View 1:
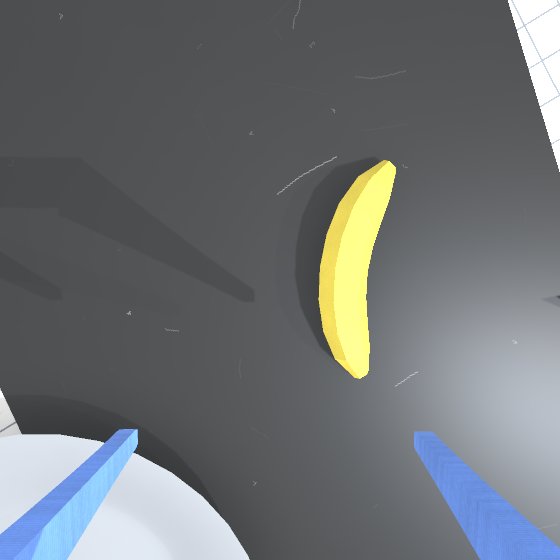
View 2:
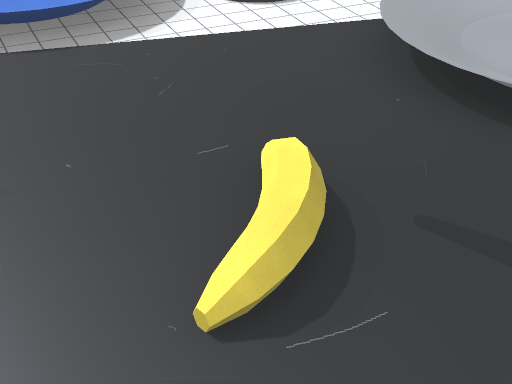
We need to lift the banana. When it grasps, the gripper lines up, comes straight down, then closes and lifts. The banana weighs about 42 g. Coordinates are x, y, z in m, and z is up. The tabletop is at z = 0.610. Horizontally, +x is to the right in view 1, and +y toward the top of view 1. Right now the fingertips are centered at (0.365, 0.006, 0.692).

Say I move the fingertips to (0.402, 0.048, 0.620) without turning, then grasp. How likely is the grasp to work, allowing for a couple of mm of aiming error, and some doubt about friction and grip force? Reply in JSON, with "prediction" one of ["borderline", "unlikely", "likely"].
{"prediction": "borderline"}

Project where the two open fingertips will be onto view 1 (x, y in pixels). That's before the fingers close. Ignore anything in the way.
(250, 298) and (433, 300)

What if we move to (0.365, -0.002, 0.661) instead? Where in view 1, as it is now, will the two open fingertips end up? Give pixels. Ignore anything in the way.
(164, 416) and (388, 418)

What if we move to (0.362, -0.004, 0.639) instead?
(172, 399) and (368, 401)

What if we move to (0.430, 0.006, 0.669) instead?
(306, 408) and (541, 410)
